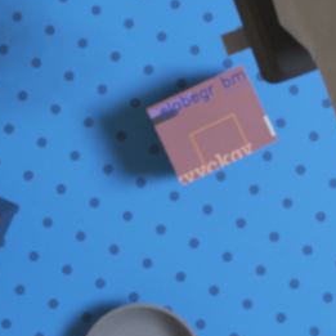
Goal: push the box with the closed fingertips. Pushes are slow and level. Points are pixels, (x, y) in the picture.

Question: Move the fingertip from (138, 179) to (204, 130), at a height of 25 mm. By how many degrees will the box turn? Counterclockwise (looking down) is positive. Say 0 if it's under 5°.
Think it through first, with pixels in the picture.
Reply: In the picture, it goes mostly right.
The center of mass is at (212, 123).
The push's line passes through the center of mass.
Pushing right, through the center of mass, slides it with almost no turn.
Answer: 0
